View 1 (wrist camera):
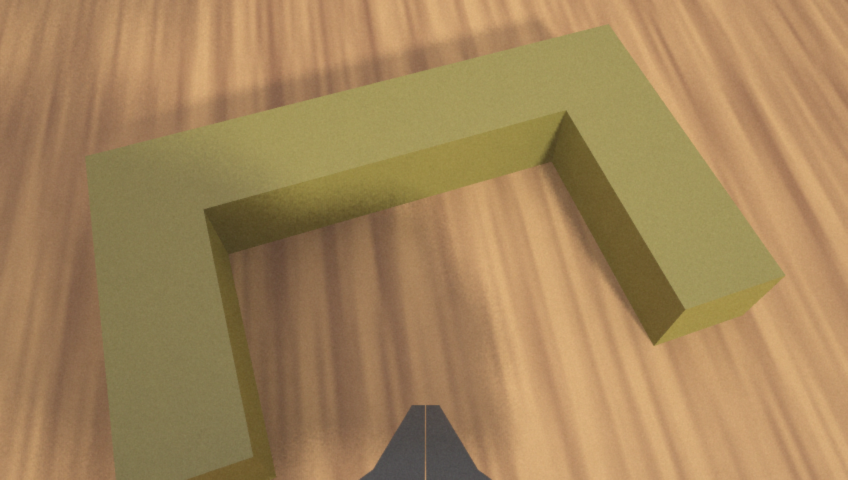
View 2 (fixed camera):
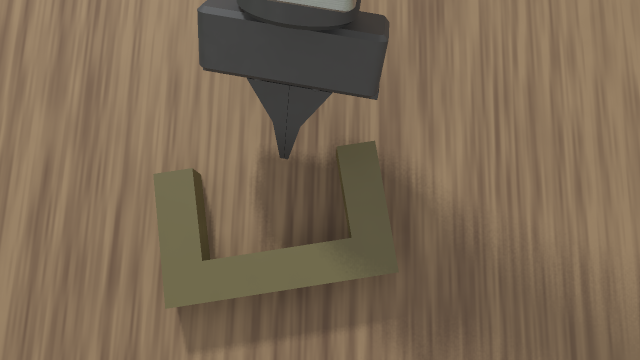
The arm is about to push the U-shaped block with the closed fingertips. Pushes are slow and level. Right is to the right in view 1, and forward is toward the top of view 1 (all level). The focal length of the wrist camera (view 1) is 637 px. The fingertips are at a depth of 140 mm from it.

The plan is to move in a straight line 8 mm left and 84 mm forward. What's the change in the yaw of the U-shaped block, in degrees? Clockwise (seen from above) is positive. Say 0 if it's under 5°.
0

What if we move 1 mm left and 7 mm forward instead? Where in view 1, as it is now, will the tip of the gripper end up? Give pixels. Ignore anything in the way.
(421, 382)
